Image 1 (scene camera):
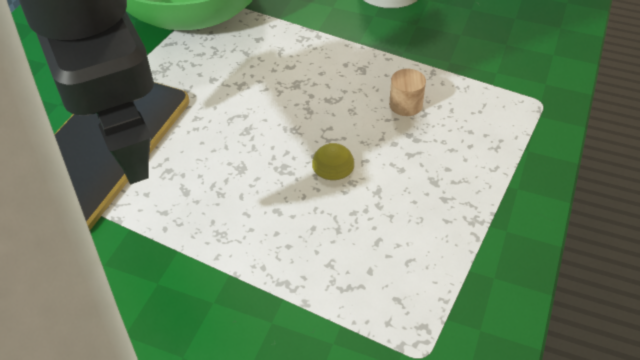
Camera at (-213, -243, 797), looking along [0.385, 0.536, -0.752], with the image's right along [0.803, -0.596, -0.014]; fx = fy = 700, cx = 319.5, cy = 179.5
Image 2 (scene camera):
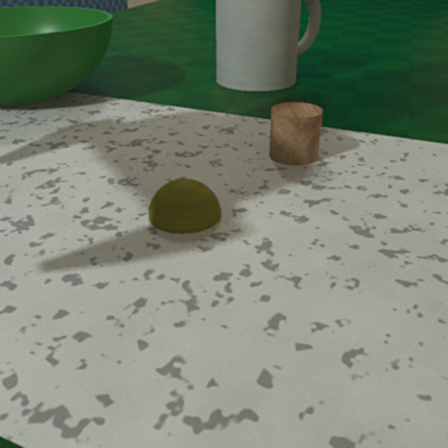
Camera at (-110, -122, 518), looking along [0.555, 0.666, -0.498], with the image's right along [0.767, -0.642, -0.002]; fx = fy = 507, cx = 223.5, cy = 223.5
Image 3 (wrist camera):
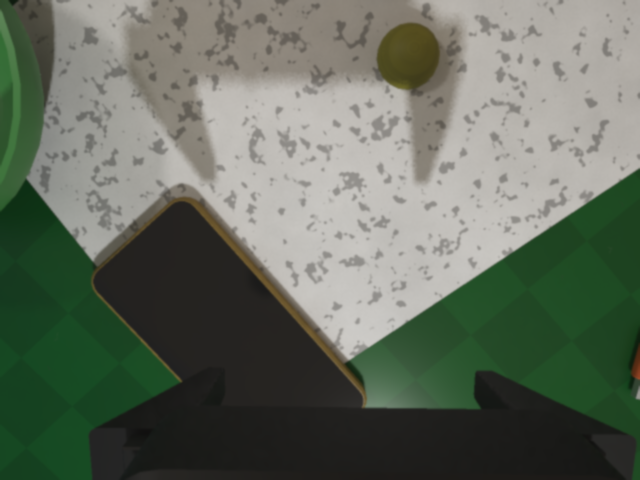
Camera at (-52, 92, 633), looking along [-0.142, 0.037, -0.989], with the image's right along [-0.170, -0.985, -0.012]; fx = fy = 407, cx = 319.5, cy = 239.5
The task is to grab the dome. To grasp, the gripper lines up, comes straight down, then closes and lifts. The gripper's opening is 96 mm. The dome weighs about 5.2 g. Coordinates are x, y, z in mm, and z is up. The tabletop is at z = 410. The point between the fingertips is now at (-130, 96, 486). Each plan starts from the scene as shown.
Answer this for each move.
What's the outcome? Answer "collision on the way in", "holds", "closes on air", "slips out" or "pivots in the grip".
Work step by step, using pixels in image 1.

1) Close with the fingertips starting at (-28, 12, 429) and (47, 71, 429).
Open fingertips: (321, 189) and (353, 99)
Their height above the table: 19 mm
Way in: clear.
Between the pads: nothing. They close 3 mm short of it.
Answer: closes on air

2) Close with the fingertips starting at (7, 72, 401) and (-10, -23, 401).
Open fingertips: (312, 145) and (372, 232)
Their height above the table: -9 mm
Way in: a finger hits the table at (315, 132).
Answer: collision on the way in
